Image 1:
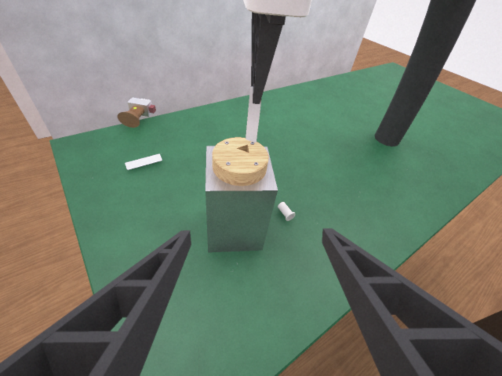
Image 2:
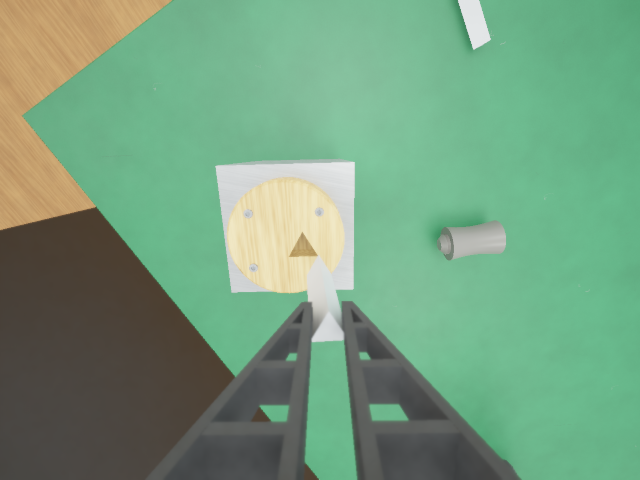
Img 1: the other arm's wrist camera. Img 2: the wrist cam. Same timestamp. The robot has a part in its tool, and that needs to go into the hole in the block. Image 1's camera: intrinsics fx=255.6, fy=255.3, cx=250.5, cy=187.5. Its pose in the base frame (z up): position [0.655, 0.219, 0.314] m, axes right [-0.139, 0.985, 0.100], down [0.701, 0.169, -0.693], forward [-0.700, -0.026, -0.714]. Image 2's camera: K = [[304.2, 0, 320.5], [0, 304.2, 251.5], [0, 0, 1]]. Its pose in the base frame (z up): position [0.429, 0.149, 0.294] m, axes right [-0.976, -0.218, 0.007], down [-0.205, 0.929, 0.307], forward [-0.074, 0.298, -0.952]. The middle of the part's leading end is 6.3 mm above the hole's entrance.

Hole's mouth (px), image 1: x=244, y=148
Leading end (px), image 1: x=252, y=139
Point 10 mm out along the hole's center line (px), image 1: x=245, y=141
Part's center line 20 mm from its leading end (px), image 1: x=253, y=123
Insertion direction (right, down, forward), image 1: [-0.10, 0.69, 0.71]
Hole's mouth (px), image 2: x=303, y=248
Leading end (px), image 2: x=318, y=268
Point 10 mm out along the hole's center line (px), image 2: x=302, y=254
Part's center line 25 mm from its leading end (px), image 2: x=322, y=288
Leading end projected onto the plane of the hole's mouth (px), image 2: x=318, y=264
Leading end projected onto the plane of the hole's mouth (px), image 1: x=251, y=144

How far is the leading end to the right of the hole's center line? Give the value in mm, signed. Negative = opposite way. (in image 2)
+9.0

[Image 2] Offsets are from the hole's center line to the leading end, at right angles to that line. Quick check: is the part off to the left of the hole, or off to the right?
It's off to the right.

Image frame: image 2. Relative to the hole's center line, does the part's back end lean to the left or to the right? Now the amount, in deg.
Right, 3°

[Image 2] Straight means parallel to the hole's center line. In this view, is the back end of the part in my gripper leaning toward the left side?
No

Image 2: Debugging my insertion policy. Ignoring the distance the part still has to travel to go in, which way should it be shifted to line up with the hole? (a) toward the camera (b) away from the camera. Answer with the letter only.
a

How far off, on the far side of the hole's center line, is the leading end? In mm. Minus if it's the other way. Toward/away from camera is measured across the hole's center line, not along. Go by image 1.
+9.4

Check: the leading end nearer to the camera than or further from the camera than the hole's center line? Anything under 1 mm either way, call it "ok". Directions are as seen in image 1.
Further
